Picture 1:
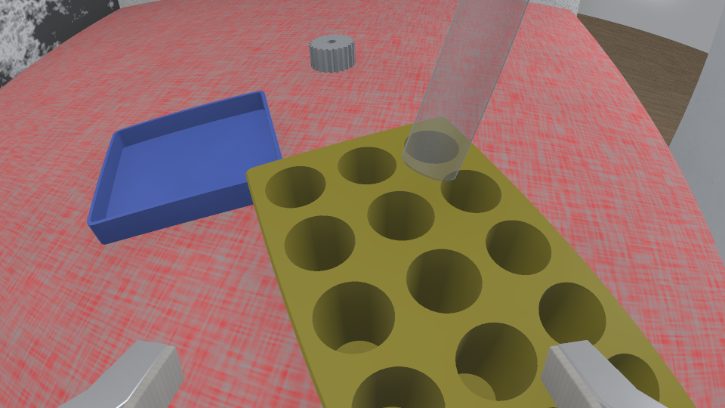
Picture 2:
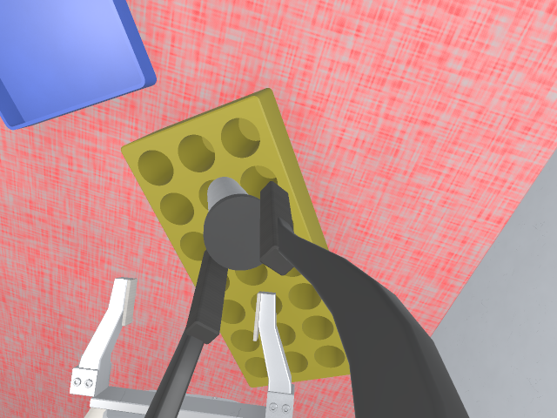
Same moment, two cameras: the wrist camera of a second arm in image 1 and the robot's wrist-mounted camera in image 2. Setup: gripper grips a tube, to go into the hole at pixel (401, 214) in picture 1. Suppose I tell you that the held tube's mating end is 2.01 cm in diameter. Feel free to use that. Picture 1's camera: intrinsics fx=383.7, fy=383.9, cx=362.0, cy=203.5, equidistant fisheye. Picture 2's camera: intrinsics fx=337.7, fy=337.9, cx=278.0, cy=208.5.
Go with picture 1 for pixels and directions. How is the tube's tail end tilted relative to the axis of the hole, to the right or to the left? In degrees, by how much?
16° right
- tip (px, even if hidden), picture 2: (224, 193)
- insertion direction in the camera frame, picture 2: [0.14, -0.42, 0.90]
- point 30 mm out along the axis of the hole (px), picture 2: (200, 217)
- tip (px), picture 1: (428, 167)
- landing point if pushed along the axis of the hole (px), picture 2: (230, 185)

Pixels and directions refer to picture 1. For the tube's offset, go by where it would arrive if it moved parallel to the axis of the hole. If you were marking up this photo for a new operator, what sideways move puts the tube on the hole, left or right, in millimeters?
Left, 7.9 mm

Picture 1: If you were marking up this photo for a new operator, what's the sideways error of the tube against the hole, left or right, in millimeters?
Right, 7.9 mm

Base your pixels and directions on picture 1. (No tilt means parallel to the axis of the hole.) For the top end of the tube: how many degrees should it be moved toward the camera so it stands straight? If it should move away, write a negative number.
+19°
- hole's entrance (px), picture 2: (216, 197)
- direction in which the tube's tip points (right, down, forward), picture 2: [-0.21, -0.18, 0.96]
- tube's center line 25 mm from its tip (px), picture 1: (455, 100)
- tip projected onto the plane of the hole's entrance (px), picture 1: (424, 196)
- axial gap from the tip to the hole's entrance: 13.5 mm
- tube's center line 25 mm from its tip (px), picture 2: (227, 199)

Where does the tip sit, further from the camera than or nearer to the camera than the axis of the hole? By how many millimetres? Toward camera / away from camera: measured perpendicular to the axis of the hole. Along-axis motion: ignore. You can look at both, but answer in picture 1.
10.3 mm further

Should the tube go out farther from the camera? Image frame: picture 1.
No

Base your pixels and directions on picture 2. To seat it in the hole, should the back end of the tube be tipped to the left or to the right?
left

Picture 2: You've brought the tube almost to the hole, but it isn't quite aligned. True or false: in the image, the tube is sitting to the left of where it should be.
False

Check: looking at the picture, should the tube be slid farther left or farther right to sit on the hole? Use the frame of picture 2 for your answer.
Farther left

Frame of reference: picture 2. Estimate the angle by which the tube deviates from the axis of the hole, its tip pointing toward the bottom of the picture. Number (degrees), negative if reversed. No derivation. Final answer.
14

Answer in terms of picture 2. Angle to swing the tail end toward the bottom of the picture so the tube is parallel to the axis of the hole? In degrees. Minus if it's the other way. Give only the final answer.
14
